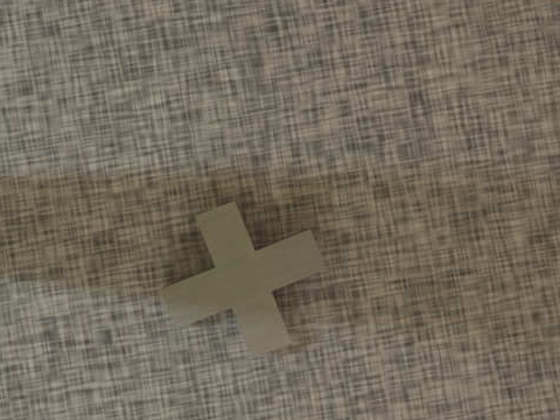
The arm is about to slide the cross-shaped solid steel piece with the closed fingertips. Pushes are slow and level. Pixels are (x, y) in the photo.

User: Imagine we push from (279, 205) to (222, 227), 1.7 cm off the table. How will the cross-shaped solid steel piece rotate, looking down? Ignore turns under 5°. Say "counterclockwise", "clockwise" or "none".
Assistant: counterclockwise
